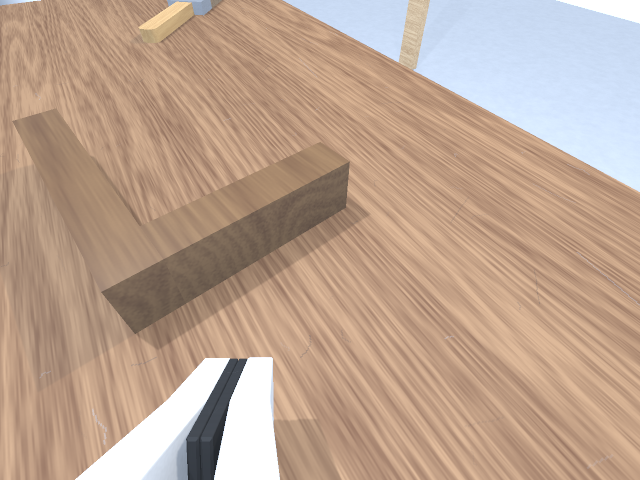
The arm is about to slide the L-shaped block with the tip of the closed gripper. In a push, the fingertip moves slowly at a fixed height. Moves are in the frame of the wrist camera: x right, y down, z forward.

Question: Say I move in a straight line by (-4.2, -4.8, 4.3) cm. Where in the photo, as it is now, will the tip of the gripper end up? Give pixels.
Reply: (161, 228)

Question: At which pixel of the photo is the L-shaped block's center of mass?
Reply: (154, 206)

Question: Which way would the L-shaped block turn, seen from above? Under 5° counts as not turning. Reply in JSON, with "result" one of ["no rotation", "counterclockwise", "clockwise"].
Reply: {"result": "no rotation"}

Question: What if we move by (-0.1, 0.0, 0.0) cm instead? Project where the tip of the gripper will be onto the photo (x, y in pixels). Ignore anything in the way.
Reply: (236, 390)

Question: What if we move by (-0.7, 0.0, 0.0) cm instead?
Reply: (217, 390)

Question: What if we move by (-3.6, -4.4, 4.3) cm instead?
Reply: (176, 237)

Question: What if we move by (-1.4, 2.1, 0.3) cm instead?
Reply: (194, 455)
